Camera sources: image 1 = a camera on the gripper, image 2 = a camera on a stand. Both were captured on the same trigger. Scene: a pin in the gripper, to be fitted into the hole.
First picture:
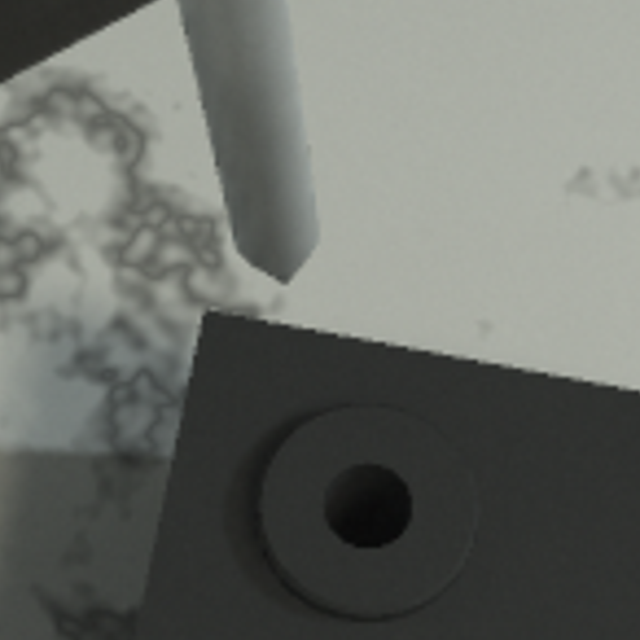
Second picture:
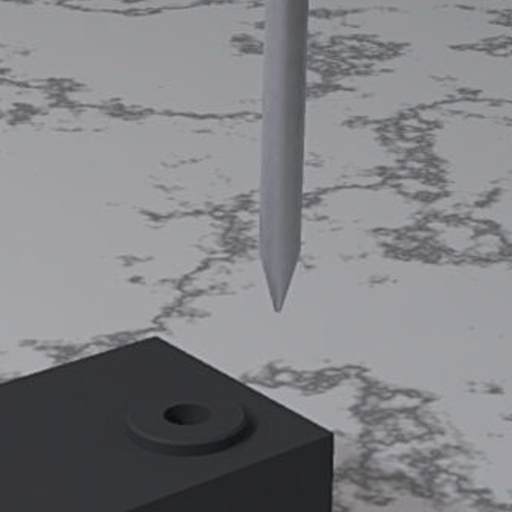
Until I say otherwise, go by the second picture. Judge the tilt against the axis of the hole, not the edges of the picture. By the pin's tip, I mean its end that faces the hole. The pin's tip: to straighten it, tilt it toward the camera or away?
Away, by 5°.

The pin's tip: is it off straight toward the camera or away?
Toward, by 5°.

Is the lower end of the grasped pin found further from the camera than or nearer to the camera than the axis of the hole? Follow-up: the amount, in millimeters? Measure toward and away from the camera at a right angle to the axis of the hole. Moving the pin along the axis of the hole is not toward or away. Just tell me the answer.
2.1 mm nearer

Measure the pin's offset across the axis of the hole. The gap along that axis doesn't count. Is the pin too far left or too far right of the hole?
right

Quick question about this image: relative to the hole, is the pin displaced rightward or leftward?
It's displaced rightward.

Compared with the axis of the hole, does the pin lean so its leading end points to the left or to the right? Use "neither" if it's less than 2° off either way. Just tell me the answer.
neither

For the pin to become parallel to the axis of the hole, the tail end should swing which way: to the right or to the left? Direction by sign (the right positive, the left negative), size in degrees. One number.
-1
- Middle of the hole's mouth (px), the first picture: (368, 505)
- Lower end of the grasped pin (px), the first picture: (284, 278)
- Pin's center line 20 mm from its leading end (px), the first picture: (260, 146)
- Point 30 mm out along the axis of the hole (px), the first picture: (389, 334)
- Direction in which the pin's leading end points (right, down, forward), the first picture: [0.01, 0.18, 0.98]
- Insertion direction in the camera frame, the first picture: [-0.06, 0.23, 0.97]
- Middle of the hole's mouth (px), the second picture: (187, 414)
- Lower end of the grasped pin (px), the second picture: (277, 311)
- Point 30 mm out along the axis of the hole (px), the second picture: (187, 194)
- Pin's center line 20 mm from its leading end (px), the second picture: (282, 156)
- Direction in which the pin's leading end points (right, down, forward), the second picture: [-0.06, 0.96, 0.28]
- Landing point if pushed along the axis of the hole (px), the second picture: (275, 421)
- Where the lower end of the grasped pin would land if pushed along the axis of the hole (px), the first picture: (283, 369)
